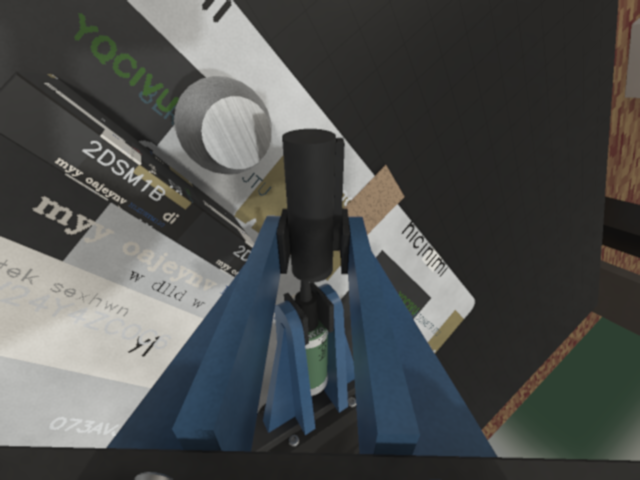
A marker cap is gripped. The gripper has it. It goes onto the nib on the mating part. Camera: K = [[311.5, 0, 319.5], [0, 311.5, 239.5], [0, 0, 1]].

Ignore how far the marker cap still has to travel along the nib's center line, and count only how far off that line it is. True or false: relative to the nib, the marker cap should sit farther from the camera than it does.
True
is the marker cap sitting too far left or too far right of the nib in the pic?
too far right
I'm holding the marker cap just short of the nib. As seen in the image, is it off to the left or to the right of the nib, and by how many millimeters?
To the right, 3 mm
